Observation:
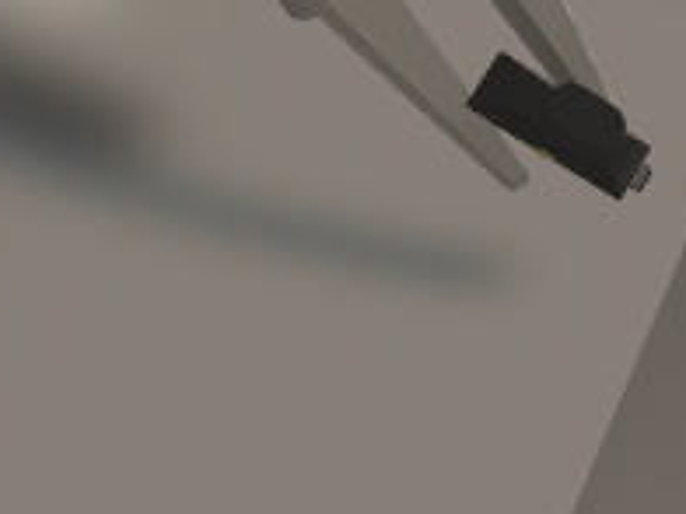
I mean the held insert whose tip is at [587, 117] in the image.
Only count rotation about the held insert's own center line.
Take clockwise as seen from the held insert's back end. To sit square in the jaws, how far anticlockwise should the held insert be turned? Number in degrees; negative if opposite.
24
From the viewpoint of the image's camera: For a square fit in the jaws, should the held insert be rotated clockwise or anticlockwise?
clockwise
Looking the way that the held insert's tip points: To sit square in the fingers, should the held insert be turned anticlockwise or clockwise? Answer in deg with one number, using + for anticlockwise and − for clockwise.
24
